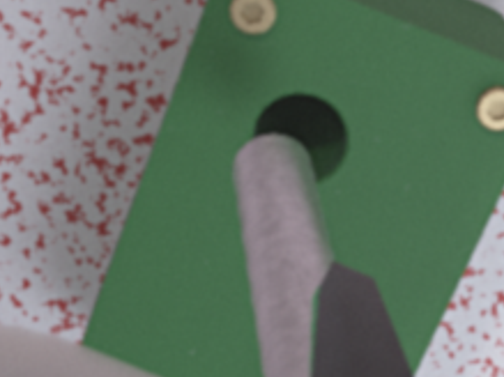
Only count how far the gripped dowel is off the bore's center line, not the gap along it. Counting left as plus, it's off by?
3.0 mm
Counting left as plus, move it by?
-3.0 mm
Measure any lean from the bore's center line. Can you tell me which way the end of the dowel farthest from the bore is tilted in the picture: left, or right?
Right
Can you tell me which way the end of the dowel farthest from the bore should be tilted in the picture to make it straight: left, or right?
Left
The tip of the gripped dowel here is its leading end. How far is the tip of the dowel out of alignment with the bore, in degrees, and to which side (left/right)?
9 degrees, left
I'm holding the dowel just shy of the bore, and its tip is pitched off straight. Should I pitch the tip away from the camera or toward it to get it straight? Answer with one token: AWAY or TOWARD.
AWAY
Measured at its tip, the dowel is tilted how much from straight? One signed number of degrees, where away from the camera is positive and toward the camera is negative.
-9°
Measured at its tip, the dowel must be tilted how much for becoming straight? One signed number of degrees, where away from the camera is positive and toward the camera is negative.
+9°
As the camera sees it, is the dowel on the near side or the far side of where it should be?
the near side
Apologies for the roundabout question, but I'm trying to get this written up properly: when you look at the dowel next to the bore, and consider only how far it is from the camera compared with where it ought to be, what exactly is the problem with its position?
It's too close to the camera
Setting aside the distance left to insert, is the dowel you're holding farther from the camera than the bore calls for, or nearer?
Nearer
